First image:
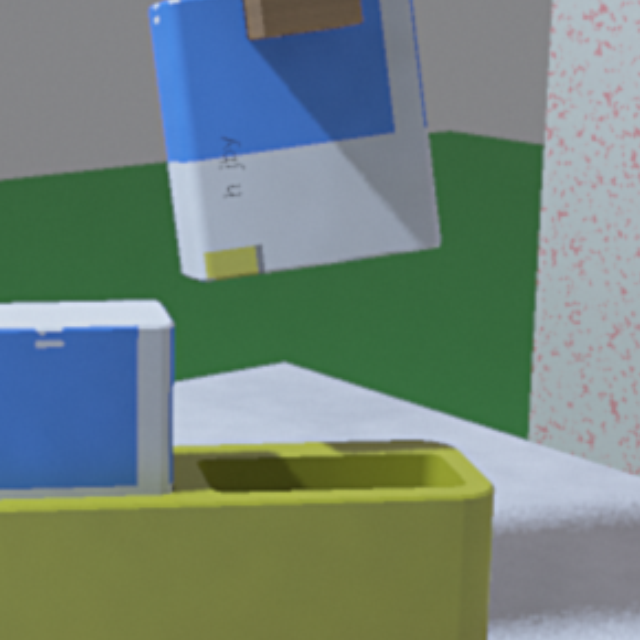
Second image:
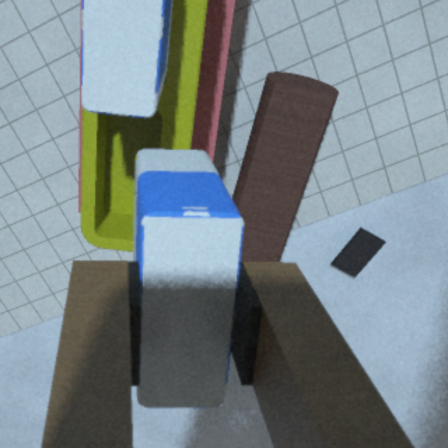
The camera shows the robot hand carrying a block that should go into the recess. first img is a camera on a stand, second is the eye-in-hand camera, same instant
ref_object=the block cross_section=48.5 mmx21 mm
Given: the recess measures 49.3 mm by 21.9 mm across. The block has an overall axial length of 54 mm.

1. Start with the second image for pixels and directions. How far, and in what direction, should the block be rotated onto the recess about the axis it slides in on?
3 degrees clockwise
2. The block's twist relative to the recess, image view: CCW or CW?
CCW
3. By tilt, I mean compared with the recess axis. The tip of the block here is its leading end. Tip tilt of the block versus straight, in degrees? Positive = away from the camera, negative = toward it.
+8°
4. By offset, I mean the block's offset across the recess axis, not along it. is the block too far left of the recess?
no
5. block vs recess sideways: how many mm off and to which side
17.3 mm, right
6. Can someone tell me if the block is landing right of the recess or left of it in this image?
It's landing right of it.
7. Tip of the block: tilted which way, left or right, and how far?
6° to the left
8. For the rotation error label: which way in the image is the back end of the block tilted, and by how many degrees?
Right, 6°
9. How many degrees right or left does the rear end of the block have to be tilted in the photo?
6° left.
